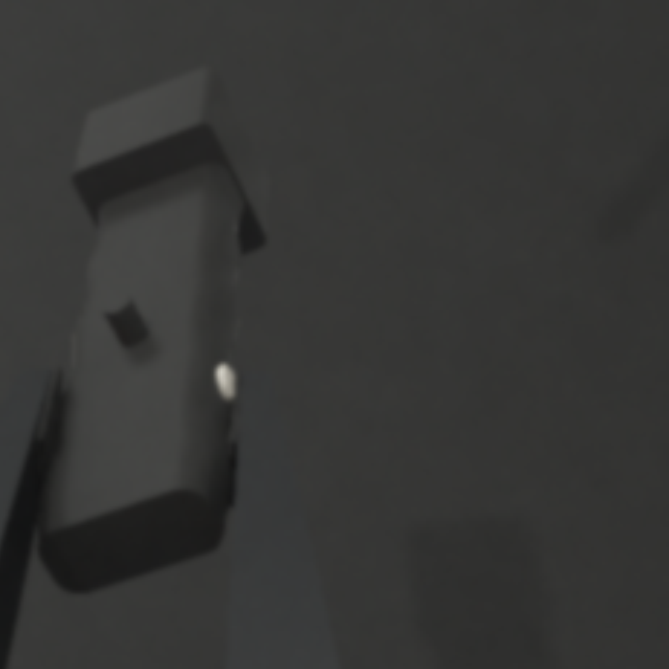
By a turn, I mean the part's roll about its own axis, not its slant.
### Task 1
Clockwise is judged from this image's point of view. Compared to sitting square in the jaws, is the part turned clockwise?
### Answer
no
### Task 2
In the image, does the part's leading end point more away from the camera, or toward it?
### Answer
away
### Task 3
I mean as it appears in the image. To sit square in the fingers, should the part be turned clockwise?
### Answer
yes
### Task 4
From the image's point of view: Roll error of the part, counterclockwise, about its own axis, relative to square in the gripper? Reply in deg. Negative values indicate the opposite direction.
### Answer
24
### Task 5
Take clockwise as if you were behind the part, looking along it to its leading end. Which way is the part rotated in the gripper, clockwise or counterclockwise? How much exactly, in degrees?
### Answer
counterclockwise, 24°
